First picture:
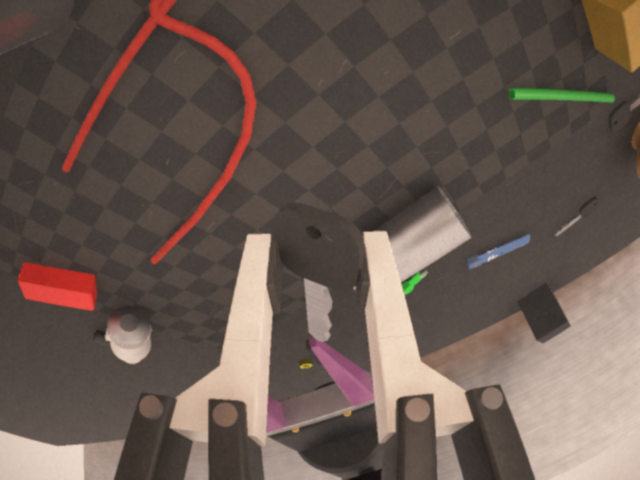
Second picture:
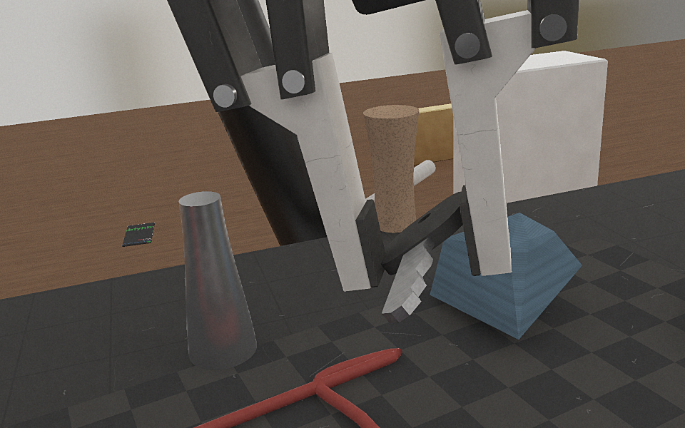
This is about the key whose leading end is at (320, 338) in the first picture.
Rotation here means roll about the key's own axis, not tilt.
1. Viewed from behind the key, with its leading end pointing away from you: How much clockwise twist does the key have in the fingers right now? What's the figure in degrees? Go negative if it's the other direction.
28
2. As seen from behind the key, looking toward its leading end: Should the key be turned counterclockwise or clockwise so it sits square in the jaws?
counterclockwise
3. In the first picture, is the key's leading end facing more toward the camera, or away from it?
away
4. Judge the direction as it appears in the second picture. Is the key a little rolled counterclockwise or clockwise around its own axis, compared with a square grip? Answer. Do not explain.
counterclockwise
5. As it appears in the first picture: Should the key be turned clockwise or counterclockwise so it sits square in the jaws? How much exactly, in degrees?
28 degrees counterclockwise
